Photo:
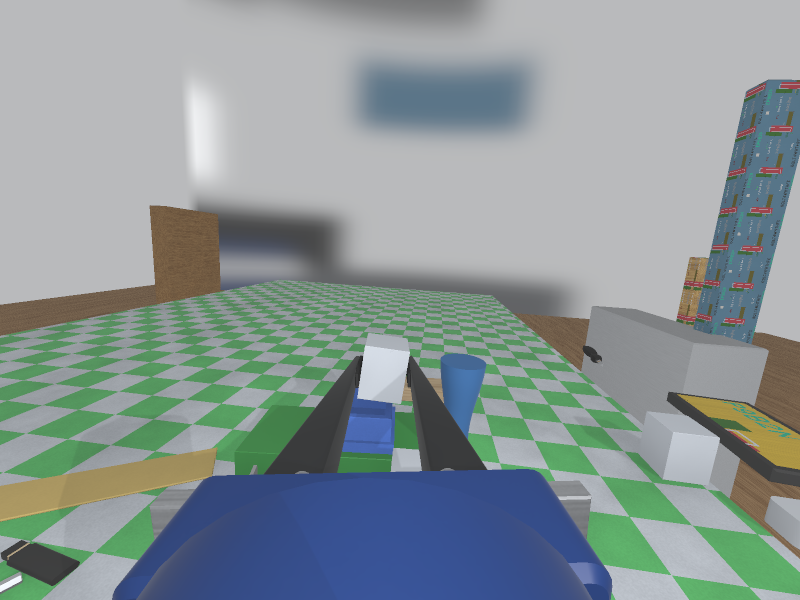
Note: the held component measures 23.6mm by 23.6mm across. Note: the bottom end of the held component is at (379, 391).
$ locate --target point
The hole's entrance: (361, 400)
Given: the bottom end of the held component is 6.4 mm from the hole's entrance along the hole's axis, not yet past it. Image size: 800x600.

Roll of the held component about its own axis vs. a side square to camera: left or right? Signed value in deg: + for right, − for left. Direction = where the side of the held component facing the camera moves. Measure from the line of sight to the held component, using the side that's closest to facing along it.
2
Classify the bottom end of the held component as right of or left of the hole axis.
right
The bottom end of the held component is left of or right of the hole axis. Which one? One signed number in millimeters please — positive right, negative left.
10.2
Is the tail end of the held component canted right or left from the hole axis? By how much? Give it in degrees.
right, 6 degrees
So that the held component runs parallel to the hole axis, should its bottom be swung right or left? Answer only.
right
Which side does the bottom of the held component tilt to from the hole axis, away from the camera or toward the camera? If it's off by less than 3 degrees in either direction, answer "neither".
neither
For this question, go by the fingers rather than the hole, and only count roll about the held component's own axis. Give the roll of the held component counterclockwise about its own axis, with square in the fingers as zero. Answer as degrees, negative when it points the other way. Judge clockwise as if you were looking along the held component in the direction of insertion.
0
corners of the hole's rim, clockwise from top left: (341, 388), (387, 390), (385, 415), (331, 412)
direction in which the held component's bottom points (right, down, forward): [-0.16, 0.97, 0.18]
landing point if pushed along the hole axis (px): (379, 401)
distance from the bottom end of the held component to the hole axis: 10.2 mm
